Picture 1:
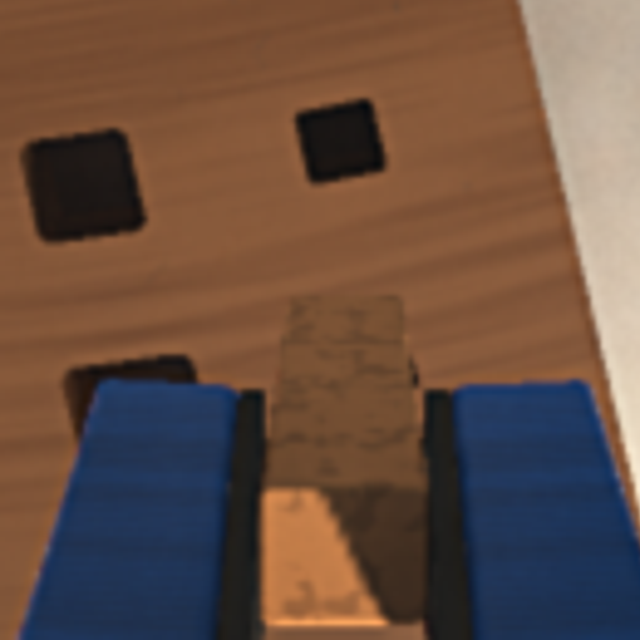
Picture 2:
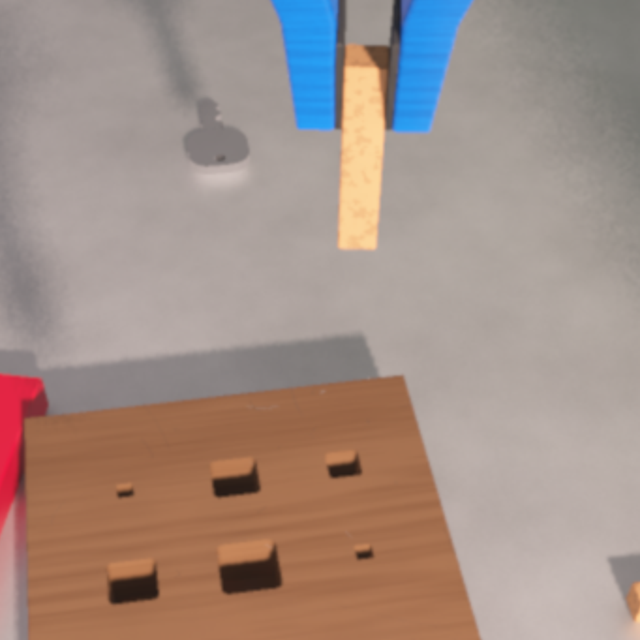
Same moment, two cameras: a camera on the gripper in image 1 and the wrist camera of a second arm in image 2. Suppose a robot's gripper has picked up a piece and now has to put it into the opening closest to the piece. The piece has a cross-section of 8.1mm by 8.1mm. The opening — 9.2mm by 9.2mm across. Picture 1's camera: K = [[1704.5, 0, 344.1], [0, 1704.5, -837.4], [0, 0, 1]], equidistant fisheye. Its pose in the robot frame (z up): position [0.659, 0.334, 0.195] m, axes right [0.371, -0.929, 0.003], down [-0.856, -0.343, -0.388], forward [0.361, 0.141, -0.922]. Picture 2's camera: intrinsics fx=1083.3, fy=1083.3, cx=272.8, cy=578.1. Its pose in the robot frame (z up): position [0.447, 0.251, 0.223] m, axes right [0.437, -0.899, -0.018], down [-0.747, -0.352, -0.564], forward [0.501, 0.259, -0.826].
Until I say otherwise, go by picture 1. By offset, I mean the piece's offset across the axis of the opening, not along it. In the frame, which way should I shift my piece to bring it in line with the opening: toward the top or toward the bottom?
top
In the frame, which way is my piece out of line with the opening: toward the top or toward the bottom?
bottom
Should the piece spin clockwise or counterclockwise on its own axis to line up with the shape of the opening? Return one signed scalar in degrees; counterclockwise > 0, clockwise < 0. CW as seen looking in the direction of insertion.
+12
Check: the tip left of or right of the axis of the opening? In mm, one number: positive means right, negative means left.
+0.2
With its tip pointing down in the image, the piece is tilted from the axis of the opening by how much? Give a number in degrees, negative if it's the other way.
+1
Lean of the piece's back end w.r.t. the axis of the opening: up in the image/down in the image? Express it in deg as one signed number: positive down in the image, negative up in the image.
-1
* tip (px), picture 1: (344,347)
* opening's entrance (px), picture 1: (340,142)
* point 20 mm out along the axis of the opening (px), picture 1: (340,174)
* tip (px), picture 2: (357,237)
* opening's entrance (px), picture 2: (343,464)
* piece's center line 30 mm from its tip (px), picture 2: (364,106)
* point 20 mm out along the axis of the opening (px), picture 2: (346,413)
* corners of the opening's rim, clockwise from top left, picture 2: (324,453), (357,449), (363,475), (329,479)
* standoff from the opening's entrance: 76.6 mm
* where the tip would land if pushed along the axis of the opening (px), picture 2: (344,469)
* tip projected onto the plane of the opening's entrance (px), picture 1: (342,158)
